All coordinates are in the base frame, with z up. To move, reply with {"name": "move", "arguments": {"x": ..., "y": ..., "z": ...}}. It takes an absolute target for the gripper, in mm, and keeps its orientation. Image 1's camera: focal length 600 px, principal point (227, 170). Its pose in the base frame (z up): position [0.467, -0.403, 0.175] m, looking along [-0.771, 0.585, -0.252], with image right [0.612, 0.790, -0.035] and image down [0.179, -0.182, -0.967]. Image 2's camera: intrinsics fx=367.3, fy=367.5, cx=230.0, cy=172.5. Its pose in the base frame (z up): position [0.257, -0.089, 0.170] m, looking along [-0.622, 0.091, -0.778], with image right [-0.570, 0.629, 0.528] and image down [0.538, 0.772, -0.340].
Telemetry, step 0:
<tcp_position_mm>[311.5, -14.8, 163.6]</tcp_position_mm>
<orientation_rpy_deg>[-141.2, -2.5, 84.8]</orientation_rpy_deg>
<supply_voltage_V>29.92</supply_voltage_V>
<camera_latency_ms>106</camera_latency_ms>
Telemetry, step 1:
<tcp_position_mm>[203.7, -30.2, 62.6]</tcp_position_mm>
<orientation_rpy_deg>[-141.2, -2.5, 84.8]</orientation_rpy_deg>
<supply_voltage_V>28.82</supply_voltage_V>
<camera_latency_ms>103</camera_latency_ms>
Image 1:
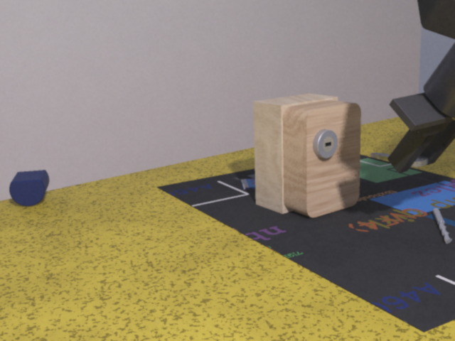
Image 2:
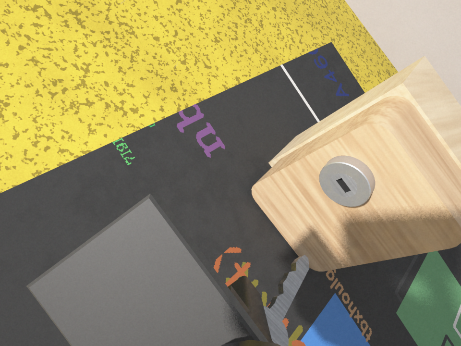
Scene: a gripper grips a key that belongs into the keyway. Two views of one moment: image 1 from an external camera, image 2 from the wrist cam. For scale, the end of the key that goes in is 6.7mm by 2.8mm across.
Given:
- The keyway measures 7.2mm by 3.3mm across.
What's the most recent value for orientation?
[-141.2, -2.5, 84.8]
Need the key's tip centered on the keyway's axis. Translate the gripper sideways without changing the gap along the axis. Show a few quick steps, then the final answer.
Now at [203.7, -30.2, 62.6]
Move by [-0.1, -5.9, 3.2]
x: 203.7 - 0.1 = 203.6
y: -30.2 - 5.9 = -36.1
z: 62.6 + 3.2 = 65.8
So: {"name": "move", "arguments": {"x": 203.6, "y": -36.1, "z": 65.8}}
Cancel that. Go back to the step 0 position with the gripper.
{"name": "move", "arguments": {"x": 311.5, "y": -14.8, "z": 163.6}}
